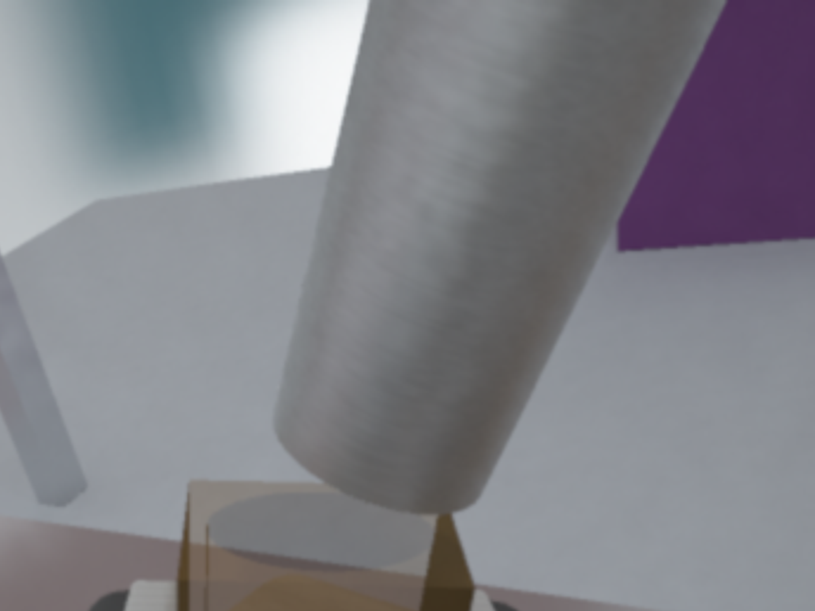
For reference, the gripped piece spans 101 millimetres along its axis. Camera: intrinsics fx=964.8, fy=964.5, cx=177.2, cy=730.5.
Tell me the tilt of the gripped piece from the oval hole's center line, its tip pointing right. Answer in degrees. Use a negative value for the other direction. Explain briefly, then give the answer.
Tip at (377, 448)
30 mm back along its center line: (470, 185)
If it were straight, that would be at (416, 149)
The difference has a component of 54.4 px right
At about 11.06 px/mm, that's 54.4 / 11.06 = 4.9 mm
Its rear end leans asin(4.9 / 30) = 9° that way, so its tip points left
Answer: -9
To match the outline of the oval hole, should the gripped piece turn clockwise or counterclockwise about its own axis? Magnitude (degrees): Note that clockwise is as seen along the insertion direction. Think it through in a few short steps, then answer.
Across its tip, its midline runs from (279, 403) to (479, 496)
Matched to the oval hole, that would run from (267, 433) to (485, 464)
So it's rolled about 26° clockwise
Answer: counterclockwise, 26 degrees
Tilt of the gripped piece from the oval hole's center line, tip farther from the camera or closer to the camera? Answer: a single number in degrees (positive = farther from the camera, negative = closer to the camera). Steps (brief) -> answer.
If it were straight, the gripped piece would be seen about 67° from end-on
It's seen about 52° from end-on
Its rear end leans 67 - 52 = 15° closer to the camera, so its tip points farther from the camera
Answer: 15
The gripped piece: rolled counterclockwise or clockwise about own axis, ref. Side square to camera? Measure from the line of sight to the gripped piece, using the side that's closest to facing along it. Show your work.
Across its tip, its midline runs from (279, 403) to (479, 496)
Square to the camera, that would run from (271, 415) to (484, 483)
So it's rolled about 11° clockwise
Answer: clockwise
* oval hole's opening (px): (319, 529)
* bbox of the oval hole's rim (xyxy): [207, 492, 434, 571]
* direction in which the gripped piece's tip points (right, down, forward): [-0.11, 0.54, 0.83]
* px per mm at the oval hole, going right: 8.2
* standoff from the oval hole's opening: 10.5 mm
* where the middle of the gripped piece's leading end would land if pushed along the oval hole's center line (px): (366, 530)
